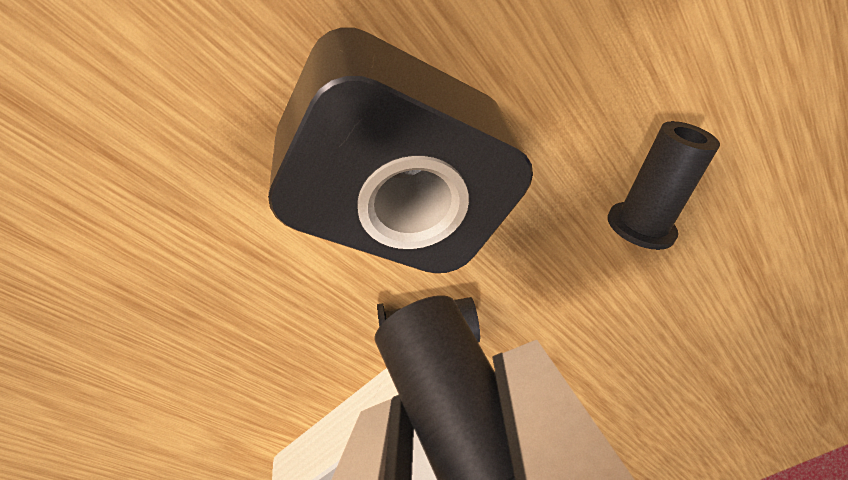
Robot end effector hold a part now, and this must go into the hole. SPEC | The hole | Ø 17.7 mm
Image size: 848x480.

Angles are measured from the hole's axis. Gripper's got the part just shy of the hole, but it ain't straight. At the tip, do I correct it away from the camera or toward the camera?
Away
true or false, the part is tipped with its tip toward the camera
true
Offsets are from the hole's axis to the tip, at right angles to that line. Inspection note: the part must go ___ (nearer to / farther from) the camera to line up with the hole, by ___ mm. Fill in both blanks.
Farther from, 2.4 mm
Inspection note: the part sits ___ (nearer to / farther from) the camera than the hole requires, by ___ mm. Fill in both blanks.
Nearer to, 2.4 mm
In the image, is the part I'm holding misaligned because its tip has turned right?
No
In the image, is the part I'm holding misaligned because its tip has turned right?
No
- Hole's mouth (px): [414, 207]
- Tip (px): [415, 322]
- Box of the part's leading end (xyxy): [374, 295, 455, 347]
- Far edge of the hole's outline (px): [419, 236]
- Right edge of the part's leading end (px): [455, 303]
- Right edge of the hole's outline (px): [452, 199]
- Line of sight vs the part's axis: 67 degrees
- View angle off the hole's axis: 38 degrees
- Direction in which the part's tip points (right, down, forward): [-0.43, -0.74, 0.51]
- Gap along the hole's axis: 34.5 mm
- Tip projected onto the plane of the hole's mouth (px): [393, 202]
